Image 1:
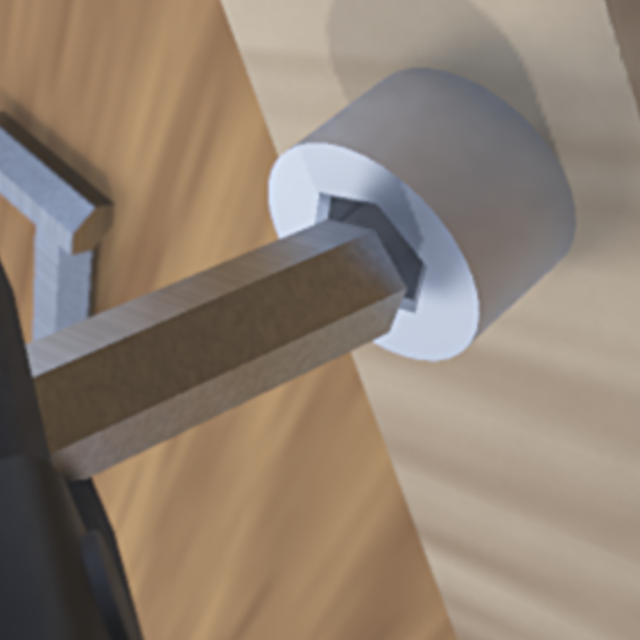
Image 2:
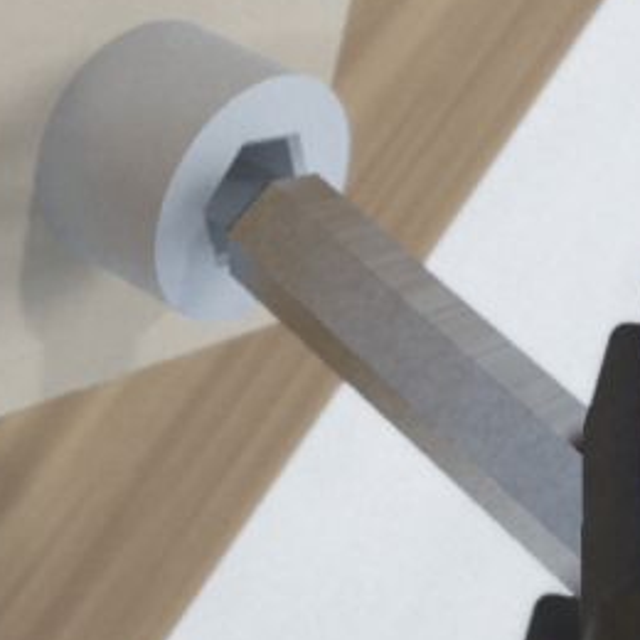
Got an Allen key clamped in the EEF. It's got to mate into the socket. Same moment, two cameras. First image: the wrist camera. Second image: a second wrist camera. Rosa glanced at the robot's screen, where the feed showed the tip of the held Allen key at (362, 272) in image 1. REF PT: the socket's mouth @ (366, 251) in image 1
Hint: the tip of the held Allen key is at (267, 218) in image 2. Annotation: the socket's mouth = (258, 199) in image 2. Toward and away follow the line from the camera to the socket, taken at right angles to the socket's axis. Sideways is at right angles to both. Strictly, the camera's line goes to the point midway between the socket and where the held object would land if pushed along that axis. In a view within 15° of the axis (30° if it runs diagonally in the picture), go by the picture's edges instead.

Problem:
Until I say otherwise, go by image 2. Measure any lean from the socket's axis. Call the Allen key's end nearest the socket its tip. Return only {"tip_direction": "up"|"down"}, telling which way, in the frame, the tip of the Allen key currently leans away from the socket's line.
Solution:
{"tip_direction": "up"}

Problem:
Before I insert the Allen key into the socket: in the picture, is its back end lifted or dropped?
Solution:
Dropped

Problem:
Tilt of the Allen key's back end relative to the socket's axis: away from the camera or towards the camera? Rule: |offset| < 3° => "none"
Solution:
Away

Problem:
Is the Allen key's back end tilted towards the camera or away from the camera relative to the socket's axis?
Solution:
Away

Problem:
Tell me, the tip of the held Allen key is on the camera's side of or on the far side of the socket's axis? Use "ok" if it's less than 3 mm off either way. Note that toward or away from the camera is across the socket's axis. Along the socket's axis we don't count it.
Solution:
ok

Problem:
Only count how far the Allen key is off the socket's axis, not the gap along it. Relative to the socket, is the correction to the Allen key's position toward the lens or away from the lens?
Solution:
Away from the lens

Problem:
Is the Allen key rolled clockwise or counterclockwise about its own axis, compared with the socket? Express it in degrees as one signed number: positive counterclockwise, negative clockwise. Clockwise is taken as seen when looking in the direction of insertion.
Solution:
0

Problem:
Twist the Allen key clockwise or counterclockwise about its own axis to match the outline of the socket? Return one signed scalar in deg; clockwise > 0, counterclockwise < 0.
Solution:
0
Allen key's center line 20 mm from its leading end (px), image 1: (96, 392)
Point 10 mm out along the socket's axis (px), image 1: (255, 343)
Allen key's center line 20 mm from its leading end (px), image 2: (533, 456)
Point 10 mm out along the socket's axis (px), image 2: (394, 270)
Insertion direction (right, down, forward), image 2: [-0.83, -0.33, 0.46]
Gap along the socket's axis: 2.0 mm
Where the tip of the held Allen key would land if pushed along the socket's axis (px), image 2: (241, 204)
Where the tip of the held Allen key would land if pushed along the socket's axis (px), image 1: (384, 255)

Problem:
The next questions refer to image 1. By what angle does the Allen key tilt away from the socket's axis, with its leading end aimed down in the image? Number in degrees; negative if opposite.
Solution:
+11
